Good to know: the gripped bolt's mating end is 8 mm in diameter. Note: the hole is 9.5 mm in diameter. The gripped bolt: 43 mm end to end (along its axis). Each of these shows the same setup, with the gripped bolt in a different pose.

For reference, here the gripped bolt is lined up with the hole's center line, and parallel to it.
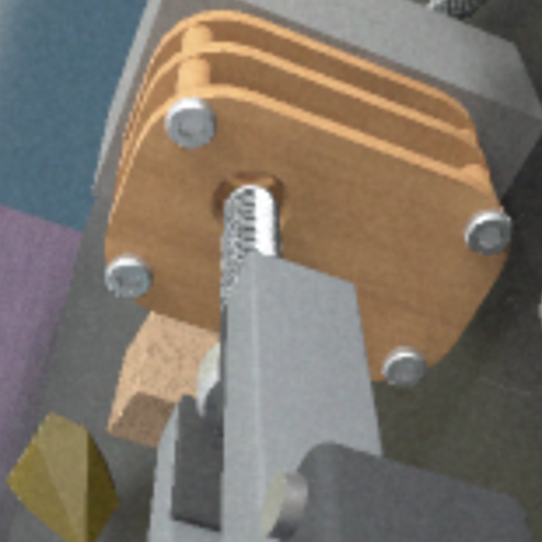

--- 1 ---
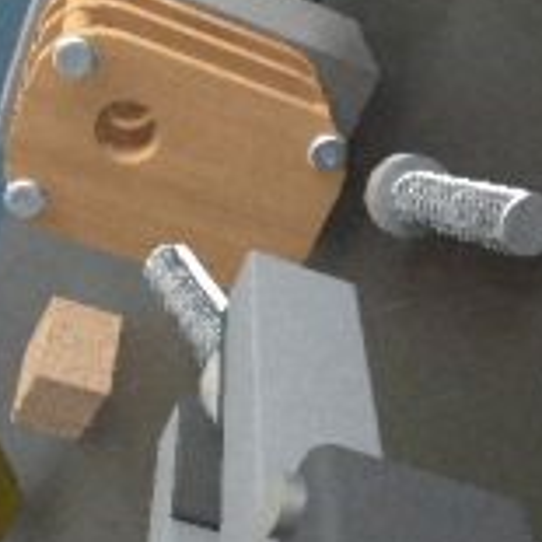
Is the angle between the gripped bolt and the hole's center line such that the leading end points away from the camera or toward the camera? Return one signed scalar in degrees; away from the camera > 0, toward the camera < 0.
9.0
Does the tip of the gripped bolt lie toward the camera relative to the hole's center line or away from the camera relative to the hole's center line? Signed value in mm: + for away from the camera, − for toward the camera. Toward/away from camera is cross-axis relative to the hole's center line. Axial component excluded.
4.5
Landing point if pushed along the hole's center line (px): (164, 155)

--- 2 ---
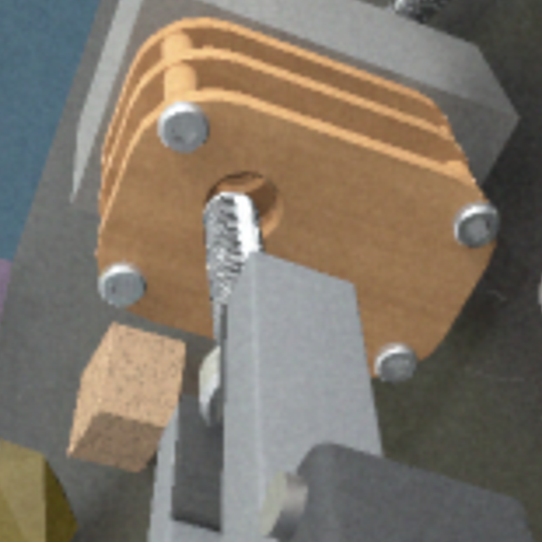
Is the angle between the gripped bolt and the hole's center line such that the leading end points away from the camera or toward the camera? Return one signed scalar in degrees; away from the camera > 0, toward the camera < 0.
0.0
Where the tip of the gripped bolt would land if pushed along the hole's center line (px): (229, 209)

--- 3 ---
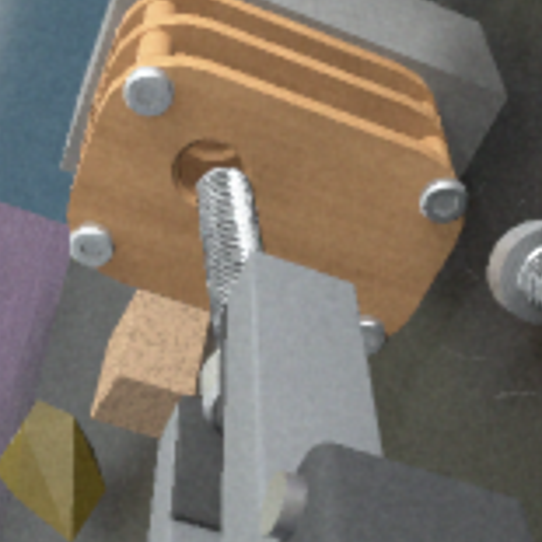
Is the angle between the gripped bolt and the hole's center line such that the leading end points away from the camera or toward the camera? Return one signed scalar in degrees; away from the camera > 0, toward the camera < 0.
-4.6
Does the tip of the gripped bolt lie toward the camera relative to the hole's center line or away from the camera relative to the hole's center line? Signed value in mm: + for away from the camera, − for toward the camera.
-1.6
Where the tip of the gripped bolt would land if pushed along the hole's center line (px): (225, 165)

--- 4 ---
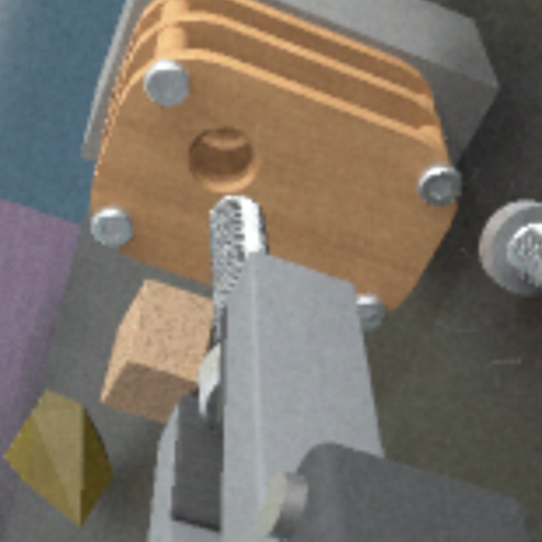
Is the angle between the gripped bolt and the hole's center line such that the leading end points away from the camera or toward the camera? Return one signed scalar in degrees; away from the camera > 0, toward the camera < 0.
2.2
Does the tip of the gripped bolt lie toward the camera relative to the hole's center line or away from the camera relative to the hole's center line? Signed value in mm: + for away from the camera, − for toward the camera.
-1.6
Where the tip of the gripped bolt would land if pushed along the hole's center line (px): (238, 151)

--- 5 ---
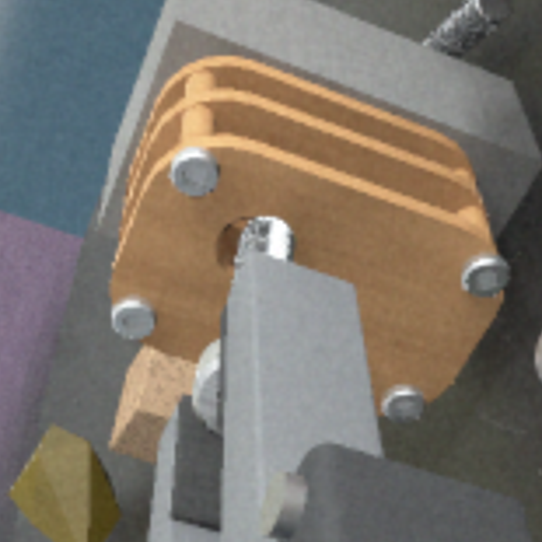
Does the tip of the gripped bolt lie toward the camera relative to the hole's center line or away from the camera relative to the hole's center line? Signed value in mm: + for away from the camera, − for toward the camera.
-2.1
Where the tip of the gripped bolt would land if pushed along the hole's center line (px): (268, 237)

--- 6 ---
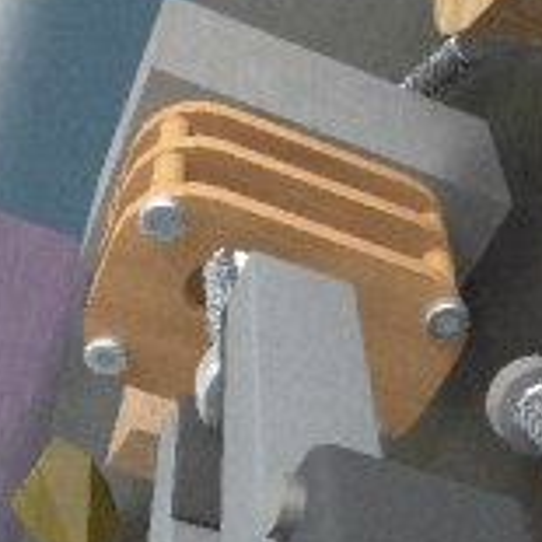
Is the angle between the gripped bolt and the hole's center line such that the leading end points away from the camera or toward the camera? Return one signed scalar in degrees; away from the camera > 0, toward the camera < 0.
14.6
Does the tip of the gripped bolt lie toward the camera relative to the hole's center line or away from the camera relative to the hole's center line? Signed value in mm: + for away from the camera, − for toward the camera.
-4.8
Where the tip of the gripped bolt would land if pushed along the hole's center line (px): (230, 265)
